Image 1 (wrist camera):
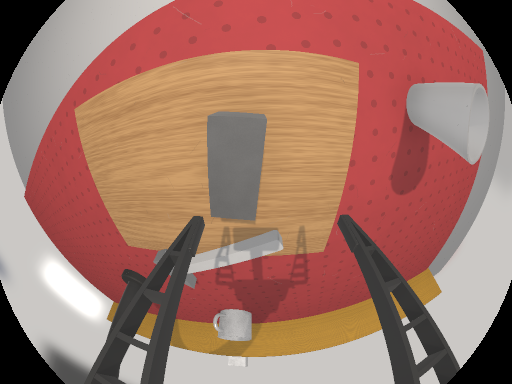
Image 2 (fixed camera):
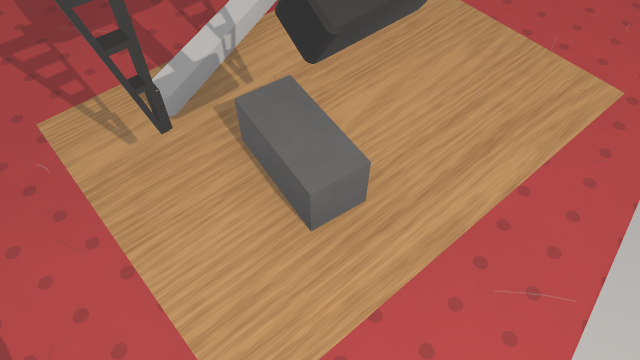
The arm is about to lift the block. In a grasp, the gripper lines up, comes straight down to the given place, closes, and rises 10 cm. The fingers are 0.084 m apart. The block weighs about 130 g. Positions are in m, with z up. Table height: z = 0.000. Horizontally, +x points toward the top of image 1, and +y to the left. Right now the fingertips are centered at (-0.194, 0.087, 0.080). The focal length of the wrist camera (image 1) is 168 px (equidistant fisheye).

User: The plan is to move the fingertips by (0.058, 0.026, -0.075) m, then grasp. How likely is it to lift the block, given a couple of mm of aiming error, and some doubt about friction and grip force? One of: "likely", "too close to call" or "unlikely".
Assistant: too close to call
